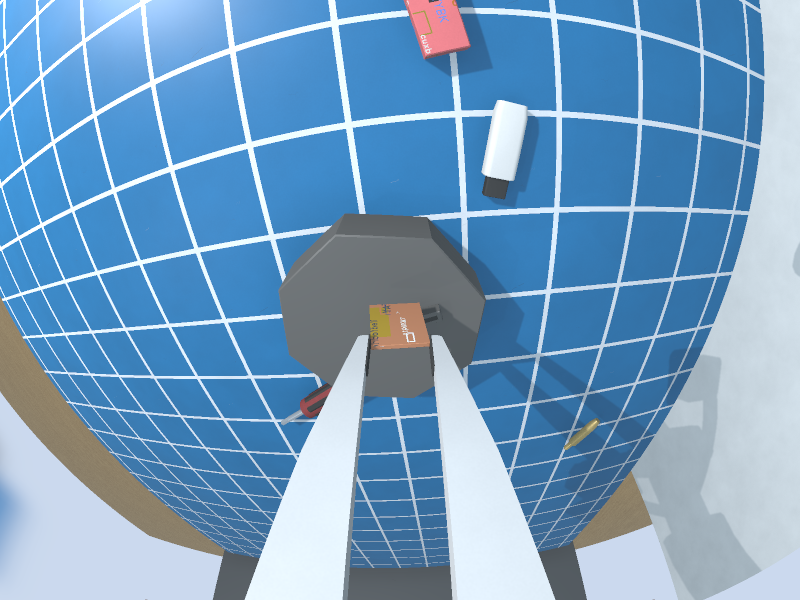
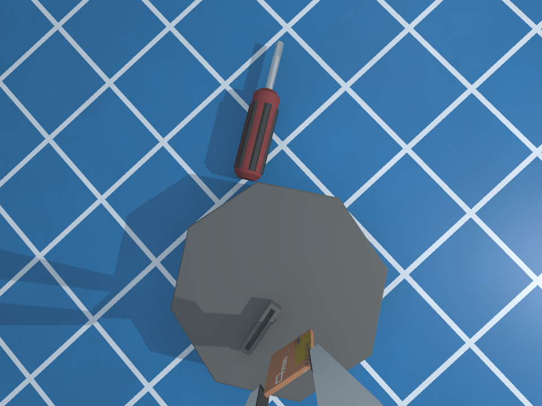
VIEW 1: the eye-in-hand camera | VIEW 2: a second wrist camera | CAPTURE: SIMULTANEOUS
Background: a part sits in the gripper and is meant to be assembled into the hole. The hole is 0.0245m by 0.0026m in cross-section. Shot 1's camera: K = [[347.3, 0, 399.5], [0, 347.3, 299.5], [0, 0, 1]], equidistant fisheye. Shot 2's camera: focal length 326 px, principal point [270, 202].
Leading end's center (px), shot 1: [394, 305]
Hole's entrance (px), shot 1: [414, 323]
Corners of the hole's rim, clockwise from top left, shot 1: [391, 328], [436, 315], [438, 319], [393, 332]
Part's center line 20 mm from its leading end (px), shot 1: [398, 329]
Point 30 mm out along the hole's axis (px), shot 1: [417, 363]
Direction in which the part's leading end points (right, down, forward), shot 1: [-0.09, -0.50, 0.86]
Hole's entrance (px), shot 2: [259, 329]
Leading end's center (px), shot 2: [292, 343]
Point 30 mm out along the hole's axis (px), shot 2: [253, 353]
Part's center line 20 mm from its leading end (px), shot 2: [290, 364]
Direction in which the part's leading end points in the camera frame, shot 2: [0.11, -0.03, 0.99]
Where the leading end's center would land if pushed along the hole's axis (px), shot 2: [292, 340]
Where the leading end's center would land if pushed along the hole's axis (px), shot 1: [394, 301]

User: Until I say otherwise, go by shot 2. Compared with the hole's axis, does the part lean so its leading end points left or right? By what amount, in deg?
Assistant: 2° right

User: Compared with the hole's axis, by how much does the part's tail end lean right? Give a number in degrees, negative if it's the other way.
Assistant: -2

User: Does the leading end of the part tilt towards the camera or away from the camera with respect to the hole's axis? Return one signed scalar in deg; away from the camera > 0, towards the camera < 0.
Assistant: -5

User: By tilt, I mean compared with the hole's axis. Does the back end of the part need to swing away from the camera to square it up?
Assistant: No

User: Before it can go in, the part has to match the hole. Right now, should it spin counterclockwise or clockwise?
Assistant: counterclockwise

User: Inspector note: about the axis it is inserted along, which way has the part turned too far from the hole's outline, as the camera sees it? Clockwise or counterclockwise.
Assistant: clockwise

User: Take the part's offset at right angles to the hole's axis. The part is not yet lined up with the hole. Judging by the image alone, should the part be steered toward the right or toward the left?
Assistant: Toward the left

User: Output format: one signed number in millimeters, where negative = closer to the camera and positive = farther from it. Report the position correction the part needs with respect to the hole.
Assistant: -3.1
